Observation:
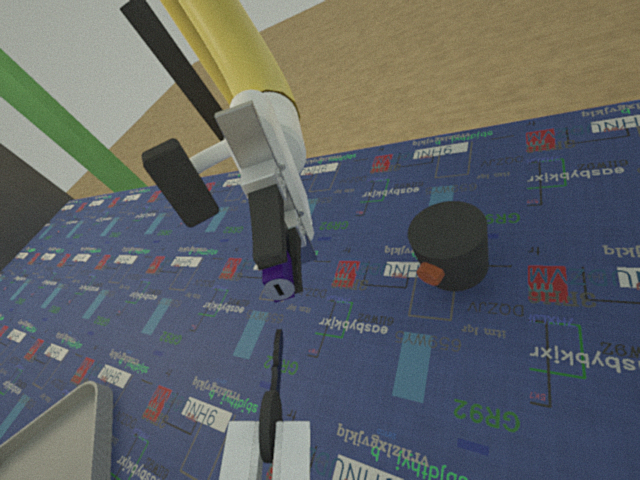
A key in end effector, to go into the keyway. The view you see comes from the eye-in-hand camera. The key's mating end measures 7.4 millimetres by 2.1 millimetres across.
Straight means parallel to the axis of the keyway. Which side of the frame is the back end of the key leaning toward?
Left
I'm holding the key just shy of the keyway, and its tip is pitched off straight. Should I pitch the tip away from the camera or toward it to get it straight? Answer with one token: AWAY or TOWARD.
AWAY
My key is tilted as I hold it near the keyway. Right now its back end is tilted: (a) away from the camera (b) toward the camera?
a
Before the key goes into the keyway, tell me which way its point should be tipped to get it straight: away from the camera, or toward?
Away
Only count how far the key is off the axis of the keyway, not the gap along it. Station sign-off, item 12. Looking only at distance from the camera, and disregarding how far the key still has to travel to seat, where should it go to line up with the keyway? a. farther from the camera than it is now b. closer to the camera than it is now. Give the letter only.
b
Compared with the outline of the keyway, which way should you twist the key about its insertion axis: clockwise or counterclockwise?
Twist it counterclockwise.
